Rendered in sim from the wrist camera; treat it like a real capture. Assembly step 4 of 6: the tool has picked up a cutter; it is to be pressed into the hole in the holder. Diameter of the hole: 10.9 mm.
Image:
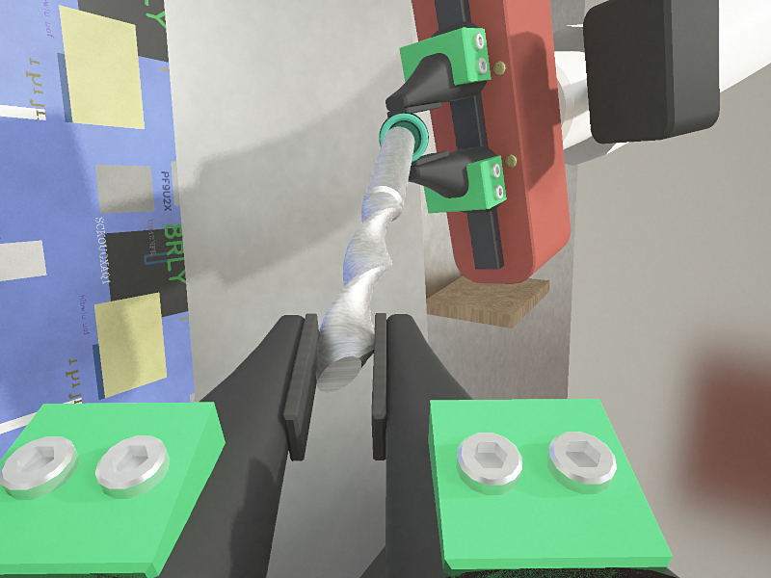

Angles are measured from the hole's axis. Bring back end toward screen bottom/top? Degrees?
Toward screen top, 18°
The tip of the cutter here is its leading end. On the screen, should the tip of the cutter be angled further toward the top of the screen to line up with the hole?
No
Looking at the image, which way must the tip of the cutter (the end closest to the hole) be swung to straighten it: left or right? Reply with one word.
left
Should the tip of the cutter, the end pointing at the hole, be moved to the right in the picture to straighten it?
No
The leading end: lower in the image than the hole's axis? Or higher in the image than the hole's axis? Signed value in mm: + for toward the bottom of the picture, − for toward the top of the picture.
0.7
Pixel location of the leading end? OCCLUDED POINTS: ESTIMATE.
[399, 141]
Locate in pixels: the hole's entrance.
[403, 138]
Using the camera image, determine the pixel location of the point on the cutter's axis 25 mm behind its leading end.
[391, 173]
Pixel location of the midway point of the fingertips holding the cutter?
[347, 333]
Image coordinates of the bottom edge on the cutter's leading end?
[399, 153]
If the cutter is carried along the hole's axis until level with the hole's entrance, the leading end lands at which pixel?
[399, 141]
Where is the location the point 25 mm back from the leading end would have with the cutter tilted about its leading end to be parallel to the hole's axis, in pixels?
[398, 142]
